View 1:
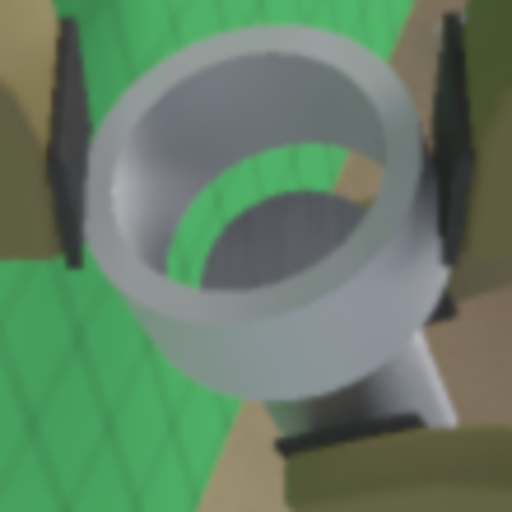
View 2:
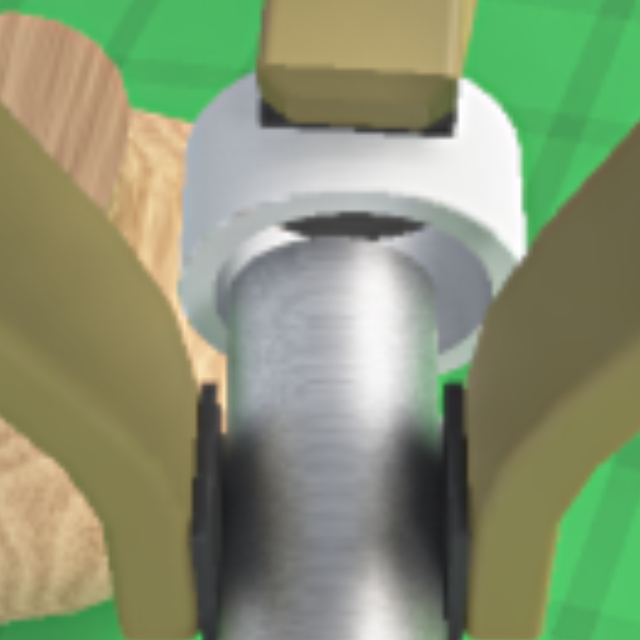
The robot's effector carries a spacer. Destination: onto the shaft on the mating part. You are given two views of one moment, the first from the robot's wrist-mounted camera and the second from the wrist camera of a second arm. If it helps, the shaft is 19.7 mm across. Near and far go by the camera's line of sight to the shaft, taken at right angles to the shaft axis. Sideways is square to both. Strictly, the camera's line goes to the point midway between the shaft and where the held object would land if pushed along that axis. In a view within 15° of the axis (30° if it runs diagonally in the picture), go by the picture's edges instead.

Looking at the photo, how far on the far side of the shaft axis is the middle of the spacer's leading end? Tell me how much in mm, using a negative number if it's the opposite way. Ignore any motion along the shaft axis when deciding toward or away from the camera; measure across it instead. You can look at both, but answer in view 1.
1.8
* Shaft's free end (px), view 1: (292, 271)
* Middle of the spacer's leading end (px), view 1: (291, 254)
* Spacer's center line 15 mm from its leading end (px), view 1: (252, 177)
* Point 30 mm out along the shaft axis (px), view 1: (207, 107)
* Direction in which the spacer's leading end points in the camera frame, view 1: [0.25, 0.33, 0.91]
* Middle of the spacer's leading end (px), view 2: (352, 297)
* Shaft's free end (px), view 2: (332, 298)
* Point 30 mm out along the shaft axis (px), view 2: (333, 71)
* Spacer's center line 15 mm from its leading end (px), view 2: (352, 177)
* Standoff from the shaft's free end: 0.2 mm
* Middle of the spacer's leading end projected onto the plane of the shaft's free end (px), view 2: (352, 298)
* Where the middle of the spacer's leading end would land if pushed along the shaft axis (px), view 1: (291, 255)

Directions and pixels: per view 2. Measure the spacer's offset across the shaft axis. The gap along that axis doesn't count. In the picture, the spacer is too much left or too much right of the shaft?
Too much right

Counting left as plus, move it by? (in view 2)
1.9 mm
